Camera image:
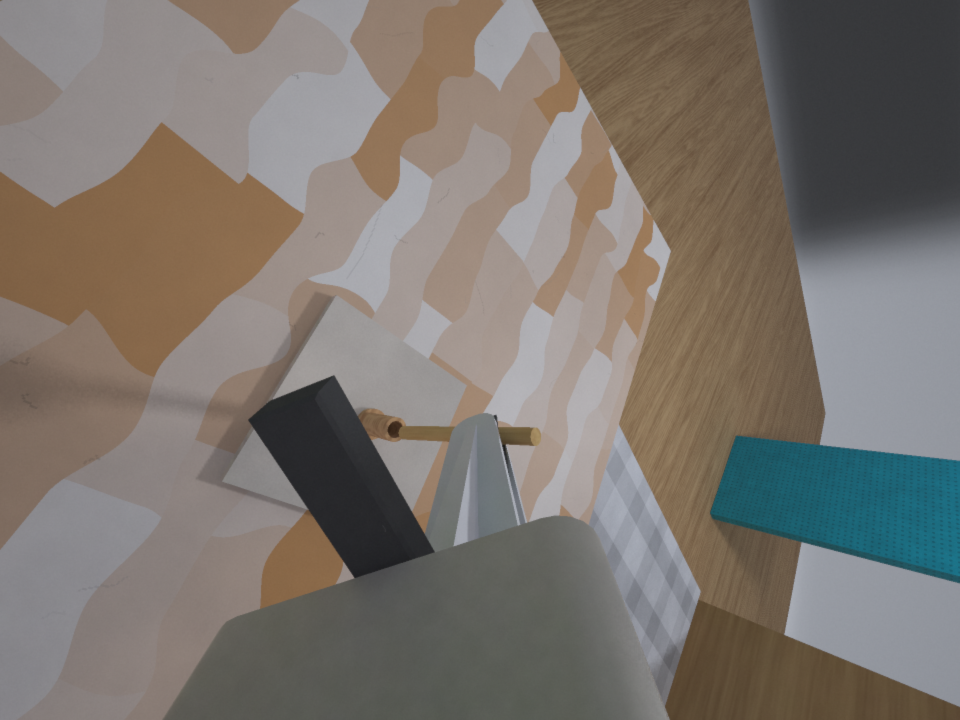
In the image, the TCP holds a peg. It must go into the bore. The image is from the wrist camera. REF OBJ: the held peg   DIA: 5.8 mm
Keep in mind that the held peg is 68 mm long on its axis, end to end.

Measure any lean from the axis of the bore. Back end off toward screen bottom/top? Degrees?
Toward screen top, 7.0°
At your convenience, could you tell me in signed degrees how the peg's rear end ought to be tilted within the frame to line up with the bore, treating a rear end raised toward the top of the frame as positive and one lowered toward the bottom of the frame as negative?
-7.0°
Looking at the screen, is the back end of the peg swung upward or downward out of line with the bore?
upward
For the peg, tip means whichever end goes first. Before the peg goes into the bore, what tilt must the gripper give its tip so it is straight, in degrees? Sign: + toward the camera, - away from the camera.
-5.2°
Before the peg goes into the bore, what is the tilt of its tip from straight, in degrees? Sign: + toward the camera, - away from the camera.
+5.2°
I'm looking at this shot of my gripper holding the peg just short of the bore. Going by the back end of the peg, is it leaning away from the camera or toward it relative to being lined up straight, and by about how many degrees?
Away from the camera, 5.2°
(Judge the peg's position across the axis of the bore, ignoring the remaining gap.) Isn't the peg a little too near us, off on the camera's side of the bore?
No
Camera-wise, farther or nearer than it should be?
Farther
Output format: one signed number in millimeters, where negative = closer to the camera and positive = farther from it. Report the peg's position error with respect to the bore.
1.4
